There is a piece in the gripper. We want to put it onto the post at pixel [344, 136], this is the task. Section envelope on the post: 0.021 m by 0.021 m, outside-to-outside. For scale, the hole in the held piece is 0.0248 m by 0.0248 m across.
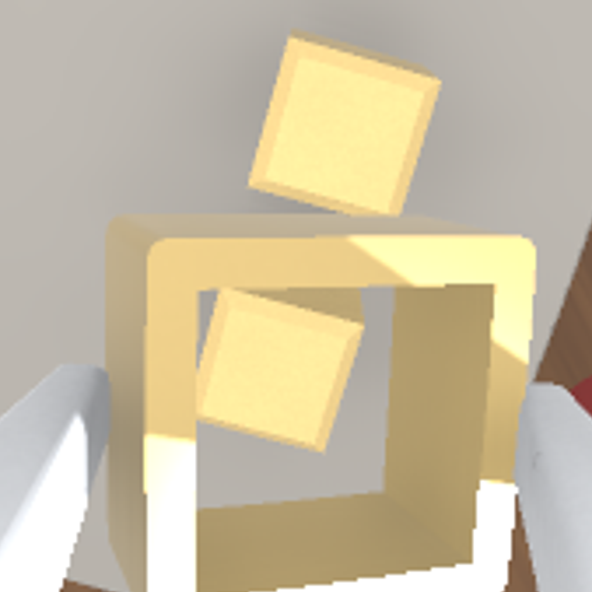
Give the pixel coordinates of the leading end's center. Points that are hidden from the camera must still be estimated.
(272, 382)
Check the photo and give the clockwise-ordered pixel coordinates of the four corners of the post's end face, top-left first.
(299, 56), (424, 92), (387, 213), (264, 179)
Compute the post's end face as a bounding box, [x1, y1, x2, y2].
[264, 56, 424, 213]
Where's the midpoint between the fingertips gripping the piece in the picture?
(310, 408)
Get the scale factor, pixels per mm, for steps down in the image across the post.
7.5
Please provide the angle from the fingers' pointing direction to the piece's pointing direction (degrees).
26.7
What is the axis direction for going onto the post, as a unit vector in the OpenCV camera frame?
[0.02, -0.30, 0.95]
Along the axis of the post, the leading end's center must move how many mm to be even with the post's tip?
Can't tell exactly when looking along the axis: roughly 33 to 48 mm. A look from the side would settle it.
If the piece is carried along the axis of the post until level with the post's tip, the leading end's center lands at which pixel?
(284, 259)
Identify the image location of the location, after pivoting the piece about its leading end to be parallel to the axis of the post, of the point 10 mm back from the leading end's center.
(268, 428)
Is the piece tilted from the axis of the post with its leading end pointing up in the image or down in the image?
down
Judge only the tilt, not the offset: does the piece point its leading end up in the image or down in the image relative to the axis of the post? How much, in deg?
7.7 degrees down
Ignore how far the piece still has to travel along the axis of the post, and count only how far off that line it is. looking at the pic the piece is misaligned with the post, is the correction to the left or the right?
to the right
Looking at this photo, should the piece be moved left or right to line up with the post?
It should be moved right.
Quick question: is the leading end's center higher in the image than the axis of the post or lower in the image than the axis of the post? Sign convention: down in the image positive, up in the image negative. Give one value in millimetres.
16.9
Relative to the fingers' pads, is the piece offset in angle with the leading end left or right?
left
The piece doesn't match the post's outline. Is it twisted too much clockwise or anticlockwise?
anticlockwise
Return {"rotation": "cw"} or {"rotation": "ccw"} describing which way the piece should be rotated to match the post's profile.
{"rotation": "cw"}
